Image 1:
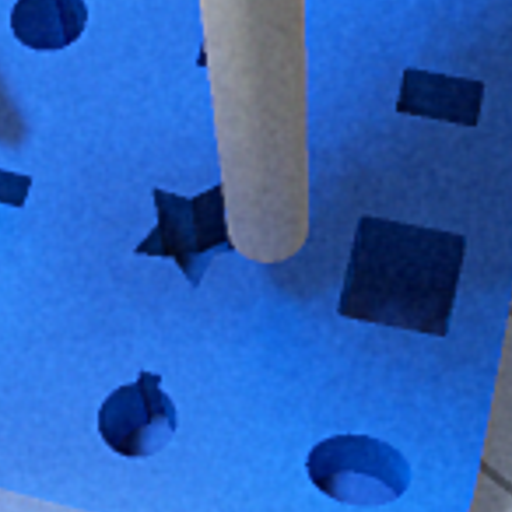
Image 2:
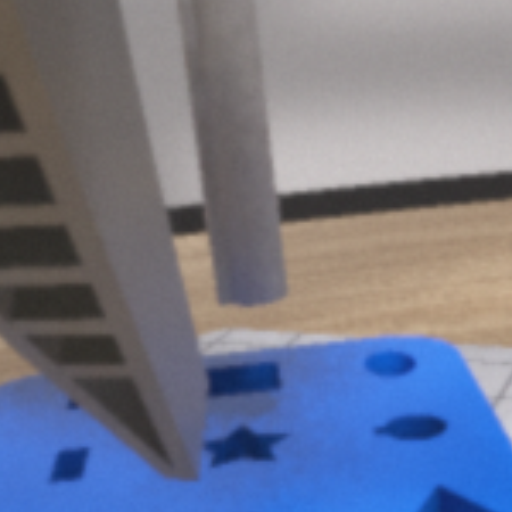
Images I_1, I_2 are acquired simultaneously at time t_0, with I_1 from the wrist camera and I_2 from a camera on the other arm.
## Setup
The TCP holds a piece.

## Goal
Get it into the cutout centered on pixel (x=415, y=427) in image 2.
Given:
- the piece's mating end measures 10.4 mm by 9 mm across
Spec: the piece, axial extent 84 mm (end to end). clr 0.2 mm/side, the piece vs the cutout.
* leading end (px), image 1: (268, 225)
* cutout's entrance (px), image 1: (137, 419)
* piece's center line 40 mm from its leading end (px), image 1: (255, 40)
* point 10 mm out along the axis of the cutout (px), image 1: (129, 396)
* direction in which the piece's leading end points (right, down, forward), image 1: [0.04, 0.61, 0.79]
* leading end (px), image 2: (258, 296)
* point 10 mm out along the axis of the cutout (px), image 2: (412, 362)
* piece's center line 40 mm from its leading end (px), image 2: (224, 23)
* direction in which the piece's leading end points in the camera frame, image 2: [0.08, 0.90, 0.42]
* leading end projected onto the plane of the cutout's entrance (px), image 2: (270, 412)
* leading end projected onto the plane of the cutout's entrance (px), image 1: (270, 283)
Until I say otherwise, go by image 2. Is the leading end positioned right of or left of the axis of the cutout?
left
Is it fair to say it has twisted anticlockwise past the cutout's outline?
Yes
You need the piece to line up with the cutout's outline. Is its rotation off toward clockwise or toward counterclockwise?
It's off toward counterclockwise.
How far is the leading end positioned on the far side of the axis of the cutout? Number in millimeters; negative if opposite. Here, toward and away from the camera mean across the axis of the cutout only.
9.7
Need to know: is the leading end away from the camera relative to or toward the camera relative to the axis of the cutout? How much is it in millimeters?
away, 9.7 mm
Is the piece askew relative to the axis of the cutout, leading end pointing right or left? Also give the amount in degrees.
right, 2°
